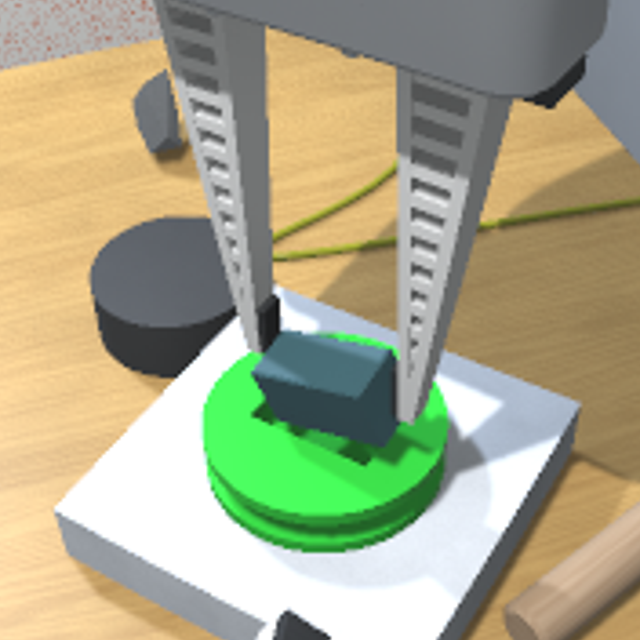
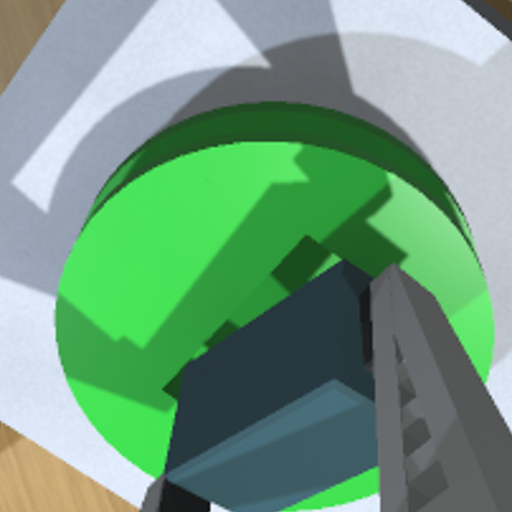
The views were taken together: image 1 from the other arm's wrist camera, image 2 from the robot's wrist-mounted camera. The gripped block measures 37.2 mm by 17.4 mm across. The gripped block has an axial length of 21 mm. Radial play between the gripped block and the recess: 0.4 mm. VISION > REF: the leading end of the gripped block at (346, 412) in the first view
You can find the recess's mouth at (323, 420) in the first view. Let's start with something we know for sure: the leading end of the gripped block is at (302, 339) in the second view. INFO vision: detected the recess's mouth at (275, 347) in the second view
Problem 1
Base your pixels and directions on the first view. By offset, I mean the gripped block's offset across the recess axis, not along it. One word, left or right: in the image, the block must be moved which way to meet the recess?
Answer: left
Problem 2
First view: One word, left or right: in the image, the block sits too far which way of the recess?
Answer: right
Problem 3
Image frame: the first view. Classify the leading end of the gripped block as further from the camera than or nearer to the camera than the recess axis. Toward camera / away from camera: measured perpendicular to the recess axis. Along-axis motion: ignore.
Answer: nearer
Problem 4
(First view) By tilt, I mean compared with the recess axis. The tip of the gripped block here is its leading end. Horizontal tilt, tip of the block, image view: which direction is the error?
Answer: Right
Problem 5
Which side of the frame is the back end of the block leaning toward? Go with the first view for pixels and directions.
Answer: Left
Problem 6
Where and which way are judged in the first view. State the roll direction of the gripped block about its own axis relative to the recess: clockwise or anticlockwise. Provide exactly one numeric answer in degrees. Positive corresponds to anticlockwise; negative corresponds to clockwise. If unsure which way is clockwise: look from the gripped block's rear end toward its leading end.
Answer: -3
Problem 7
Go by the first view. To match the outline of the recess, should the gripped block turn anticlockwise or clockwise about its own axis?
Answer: anticlockwise
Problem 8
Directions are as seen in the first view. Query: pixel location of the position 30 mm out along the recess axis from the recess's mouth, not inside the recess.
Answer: (320, 343)
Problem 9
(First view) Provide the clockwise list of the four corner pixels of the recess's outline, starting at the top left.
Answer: (284, 376), (398, 424), (366, 466), (249, 415)
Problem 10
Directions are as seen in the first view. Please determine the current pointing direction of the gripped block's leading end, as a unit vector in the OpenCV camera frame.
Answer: [0.34, 0.72, 0.61]
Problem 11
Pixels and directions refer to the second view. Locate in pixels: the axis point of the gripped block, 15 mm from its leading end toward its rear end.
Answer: (293, 423)
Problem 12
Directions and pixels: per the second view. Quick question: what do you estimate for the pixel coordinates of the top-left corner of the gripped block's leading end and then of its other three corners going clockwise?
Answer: (192, 362), (344, 259), (427, 313), (268, 405)
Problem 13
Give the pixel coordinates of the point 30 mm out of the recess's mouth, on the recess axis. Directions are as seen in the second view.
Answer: (266, 470)
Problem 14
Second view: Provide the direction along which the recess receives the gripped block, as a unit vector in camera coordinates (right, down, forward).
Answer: [0.11, -0.46, 0.88]
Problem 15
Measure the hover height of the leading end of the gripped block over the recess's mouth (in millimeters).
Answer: 6.8
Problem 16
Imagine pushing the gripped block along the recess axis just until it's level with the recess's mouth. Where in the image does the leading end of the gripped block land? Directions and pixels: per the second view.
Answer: (303, 315)
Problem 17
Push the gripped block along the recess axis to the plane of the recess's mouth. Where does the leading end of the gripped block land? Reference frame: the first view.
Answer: (347, 429)
